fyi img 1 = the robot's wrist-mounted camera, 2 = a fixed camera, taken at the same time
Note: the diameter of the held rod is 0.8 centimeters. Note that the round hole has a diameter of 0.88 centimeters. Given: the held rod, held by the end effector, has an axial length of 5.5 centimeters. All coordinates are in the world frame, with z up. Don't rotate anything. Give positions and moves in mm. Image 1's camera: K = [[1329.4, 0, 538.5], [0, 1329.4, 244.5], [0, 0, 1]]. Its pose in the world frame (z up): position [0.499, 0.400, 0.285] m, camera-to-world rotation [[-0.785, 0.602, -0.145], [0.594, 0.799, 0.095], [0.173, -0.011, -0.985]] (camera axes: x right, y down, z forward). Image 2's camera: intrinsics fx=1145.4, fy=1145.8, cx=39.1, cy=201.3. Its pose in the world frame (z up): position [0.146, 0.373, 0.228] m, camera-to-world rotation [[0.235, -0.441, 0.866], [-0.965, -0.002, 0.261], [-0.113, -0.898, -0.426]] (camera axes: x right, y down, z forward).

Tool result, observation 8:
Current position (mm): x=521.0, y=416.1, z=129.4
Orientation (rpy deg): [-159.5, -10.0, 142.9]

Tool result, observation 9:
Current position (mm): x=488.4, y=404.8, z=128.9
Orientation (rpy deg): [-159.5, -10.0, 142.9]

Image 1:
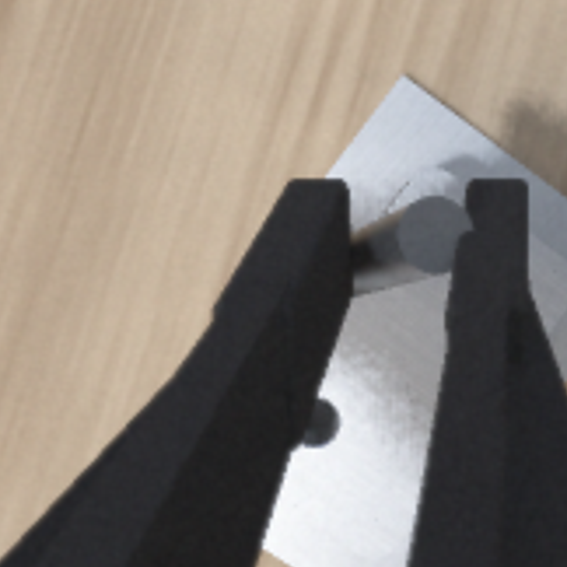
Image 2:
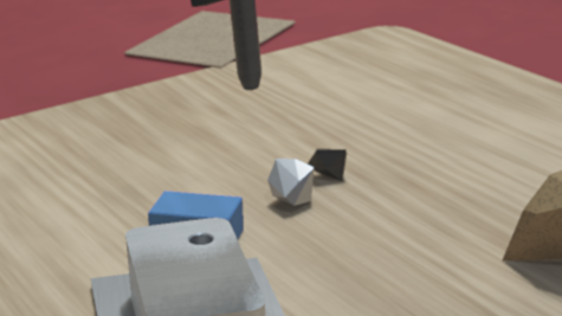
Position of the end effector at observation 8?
x=521.0, y=416.1, z=129.4

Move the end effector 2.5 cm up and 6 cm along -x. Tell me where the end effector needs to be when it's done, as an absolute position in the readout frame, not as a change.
x=428.4, y=404.8, z=153.9

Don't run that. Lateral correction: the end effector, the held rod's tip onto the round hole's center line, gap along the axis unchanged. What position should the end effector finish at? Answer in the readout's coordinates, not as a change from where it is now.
x=507.1, y=426.4, z=128.9
